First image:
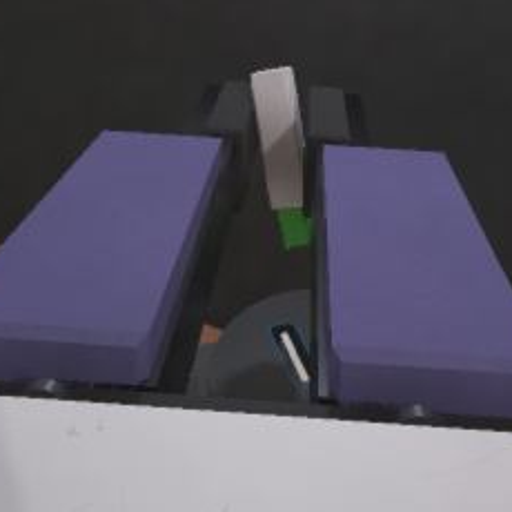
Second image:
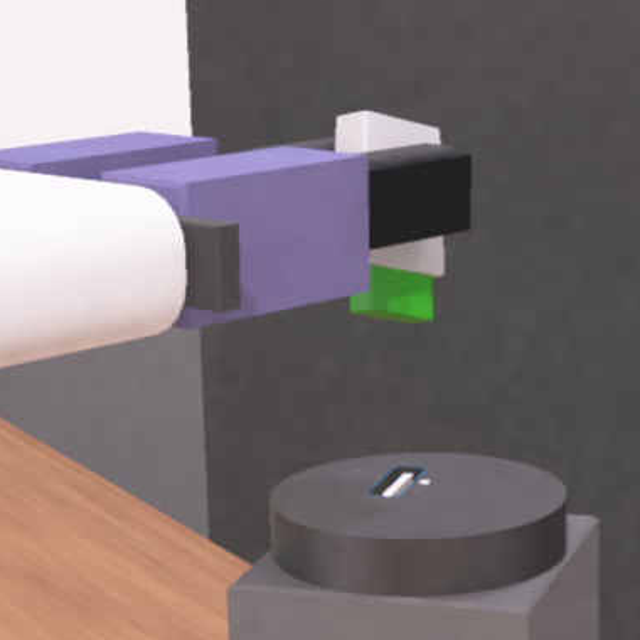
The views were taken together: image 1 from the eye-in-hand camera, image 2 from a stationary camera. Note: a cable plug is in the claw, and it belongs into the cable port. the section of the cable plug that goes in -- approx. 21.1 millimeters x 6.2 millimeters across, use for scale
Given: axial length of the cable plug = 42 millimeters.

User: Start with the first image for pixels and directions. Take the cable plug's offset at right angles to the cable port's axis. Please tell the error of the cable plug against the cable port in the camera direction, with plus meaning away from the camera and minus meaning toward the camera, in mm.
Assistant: +1.0 mm
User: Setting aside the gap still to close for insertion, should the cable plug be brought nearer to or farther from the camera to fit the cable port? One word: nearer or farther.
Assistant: nearer
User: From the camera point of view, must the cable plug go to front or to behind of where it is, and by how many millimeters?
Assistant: To front, 1.0 mm
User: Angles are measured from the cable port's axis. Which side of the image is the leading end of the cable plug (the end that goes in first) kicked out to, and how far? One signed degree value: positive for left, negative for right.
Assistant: -14°
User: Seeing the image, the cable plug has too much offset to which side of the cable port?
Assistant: The left
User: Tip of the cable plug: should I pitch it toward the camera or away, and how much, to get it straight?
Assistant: Away, 17°
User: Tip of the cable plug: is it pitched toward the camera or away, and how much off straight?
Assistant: Toward, 17°
